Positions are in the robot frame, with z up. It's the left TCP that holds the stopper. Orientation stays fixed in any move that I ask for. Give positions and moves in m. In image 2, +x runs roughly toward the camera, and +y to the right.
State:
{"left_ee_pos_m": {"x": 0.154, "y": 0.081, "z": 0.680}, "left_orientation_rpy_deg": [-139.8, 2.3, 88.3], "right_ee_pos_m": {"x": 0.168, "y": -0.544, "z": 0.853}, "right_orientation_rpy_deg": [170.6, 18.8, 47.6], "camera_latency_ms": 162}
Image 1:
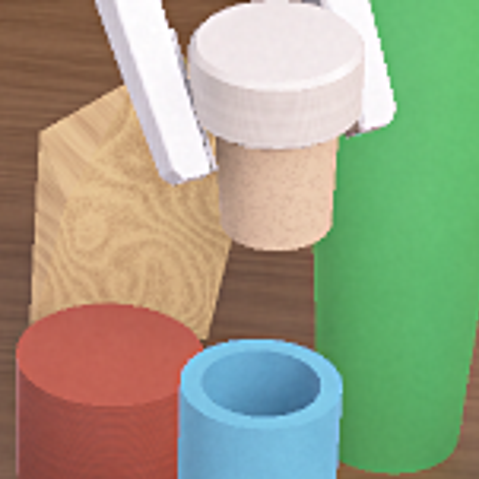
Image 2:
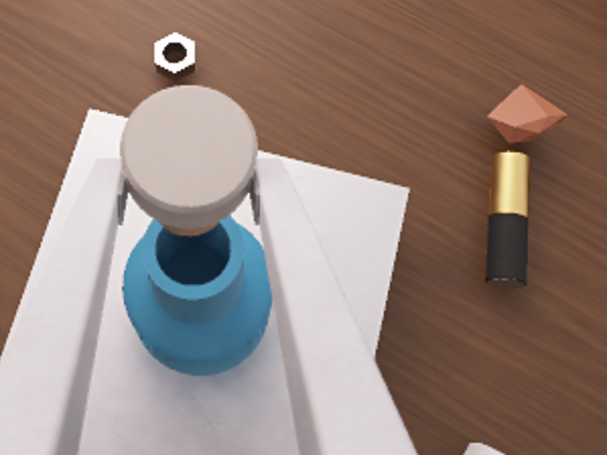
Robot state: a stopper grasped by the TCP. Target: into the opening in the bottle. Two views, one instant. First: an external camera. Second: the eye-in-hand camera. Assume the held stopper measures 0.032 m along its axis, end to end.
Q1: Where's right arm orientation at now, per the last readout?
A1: [170.6, 18.8, 47.6]

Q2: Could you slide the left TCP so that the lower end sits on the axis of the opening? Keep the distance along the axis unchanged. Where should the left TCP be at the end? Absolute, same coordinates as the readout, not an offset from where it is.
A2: {"x": 0.157, "y": 0.081, "z": 0.680}

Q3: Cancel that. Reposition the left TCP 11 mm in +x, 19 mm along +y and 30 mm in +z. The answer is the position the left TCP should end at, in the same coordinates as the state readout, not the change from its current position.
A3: {"x": 0.165, "y": 0.100, "z": 0.710}
